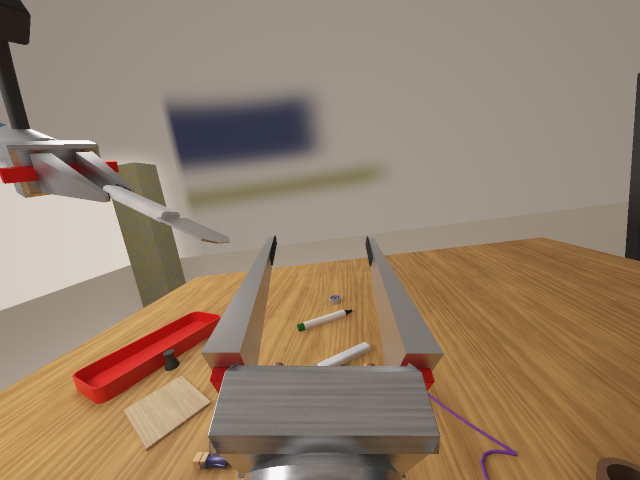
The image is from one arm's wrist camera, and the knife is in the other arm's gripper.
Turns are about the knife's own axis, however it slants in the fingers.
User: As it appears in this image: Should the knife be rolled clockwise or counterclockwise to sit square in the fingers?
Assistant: counterclockwise
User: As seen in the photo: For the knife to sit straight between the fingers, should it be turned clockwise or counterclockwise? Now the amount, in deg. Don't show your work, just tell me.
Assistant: 18° counterclockwise
